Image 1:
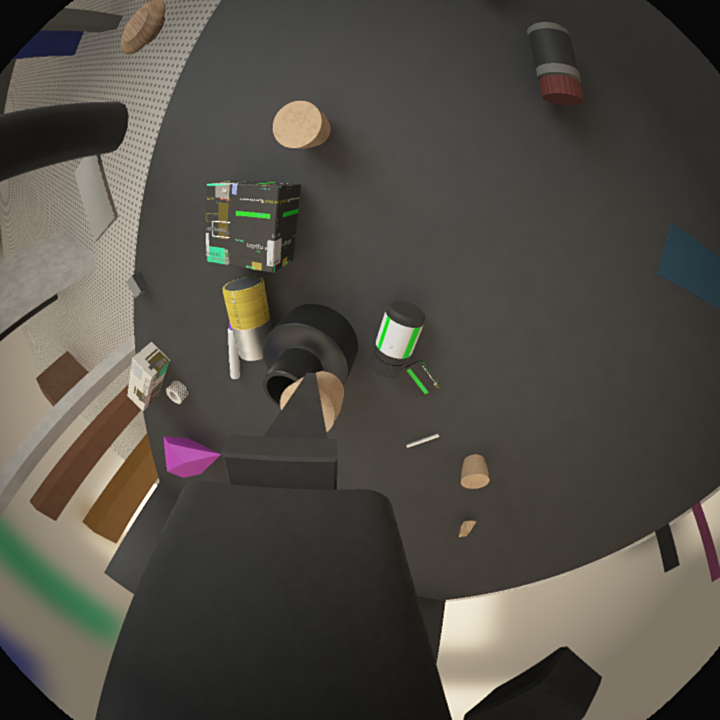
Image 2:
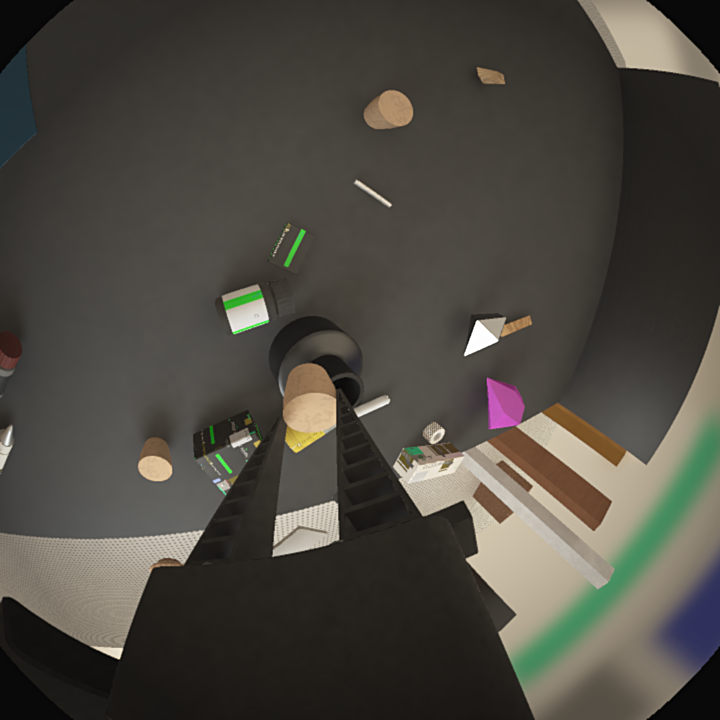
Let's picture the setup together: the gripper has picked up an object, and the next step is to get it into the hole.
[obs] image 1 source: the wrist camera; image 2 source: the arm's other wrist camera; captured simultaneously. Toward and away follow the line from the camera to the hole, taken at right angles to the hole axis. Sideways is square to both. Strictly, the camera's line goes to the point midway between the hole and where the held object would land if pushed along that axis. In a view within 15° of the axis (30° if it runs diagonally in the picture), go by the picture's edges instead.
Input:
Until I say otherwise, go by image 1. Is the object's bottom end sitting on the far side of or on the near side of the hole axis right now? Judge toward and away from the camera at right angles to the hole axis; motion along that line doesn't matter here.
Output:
near side
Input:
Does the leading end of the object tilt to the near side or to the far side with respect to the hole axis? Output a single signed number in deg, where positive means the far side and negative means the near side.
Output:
14
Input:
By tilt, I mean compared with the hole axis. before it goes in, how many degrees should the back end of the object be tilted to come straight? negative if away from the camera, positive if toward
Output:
-14°
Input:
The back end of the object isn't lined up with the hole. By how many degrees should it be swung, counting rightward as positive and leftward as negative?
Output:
+10°
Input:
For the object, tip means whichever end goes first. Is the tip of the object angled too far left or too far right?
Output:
Too far right
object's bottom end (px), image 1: (325, 390)
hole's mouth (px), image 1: (285, 392)
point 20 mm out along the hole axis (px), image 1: (273, 413)
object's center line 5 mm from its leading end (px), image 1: (322, 393)
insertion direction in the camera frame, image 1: [0.21, -0.56, 0.80]
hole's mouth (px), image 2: (341, 396)
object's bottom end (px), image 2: (307, 379)
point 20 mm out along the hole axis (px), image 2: (355, 413)
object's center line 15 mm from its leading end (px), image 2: (310, 397)
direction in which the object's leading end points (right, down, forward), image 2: [-0.22, -0.60, 0.77]
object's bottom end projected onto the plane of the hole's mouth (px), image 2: (304, 374)
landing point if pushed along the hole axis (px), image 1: (328, 383)
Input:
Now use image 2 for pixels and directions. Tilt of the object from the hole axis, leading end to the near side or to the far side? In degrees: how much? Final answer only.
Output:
1 degree to the near side
